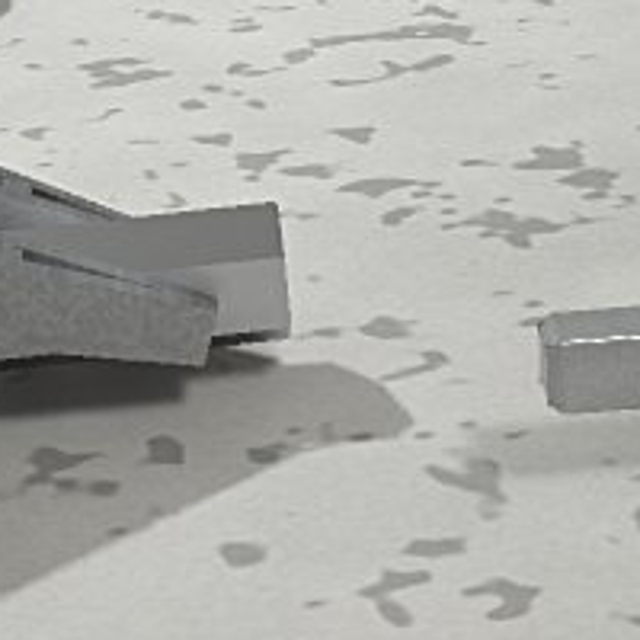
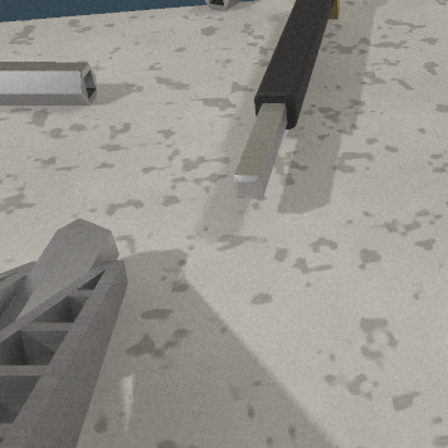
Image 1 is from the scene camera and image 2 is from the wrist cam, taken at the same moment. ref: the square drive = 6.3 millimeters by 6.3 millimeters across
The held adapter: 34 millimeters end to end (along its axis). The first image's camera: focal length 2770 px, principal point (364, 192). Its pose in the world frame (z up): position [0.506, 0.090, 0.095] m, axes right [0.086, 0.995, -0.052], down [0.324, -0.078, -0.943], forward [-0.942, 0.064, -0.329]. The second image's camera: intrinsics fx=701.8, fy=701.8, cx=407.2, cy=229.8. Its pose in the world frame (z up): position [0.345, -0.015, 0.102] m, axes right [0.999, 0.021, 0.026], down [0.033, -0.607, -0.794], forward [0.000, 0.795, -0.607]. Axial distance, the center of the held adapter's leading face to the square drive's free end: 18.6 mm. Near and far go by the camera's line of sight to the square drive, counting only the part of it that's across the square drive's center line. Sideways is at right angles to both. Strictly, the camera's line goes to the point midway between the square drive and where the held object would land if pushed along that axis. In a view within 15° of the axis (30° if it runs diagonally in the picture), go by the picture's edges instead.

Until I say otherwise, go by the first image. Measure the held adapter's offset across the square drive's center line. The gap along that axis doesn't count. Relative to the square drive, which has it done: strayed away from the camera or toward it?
away
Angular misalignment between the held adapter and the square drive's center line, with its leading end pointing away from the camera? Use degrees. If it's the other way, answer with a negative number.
-1
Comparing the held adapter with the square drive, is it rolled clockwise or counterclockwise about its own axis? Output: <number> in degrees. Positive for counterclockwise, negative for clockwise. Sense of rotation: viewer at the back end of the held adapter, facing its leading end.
+31
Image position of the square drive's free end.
(542, 364)
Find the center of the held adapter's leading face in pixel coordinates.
(285, 270)
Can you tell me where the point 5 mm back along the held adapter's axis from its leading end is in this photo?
(228, 276)
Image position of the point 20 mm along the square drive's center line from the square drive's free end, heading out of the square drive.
(287, 385)
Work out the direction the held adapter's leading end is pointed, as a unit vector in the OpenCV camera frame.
[0.99, -0.11, 0.05]
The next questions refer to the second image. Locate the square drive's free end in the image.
(247, 189)
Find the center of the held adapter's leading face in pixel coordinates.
(89, 241)
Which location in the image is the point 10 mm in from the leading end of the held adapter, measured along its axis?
(70, 273)
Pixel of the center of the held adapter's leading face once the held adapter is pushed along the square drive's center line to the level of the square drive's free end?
(120, 191)
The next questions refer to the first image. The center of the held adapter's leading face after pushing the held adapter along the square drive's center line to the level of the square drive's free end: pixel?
(494, 253)
